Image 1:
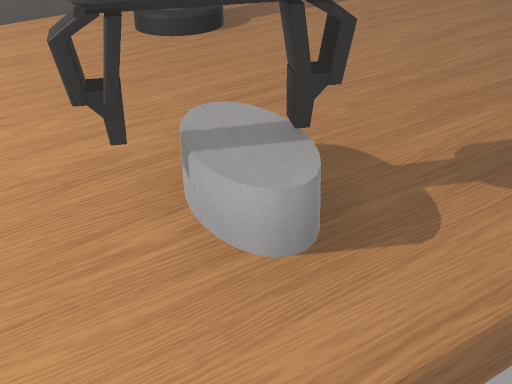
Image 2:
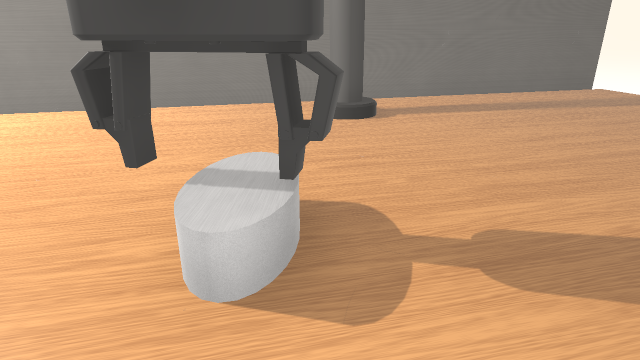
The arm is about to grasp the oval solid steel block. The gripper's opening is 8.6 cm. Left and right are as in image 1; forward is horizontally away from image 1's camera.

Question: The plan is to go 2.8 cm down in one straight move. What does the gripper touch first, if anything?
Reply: The oval solid steel block
